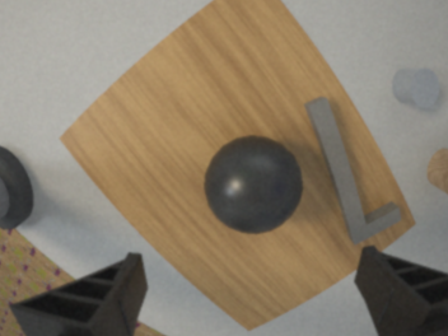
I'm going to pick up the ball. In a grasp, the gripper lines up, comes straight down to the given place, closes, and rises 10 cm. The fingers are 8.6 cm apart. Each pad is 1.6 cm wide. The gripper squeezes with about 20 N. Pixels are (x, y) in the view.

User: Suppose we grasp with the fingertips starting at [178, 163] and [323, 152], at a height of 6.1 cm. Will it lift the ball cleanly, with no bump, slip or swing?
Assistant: No
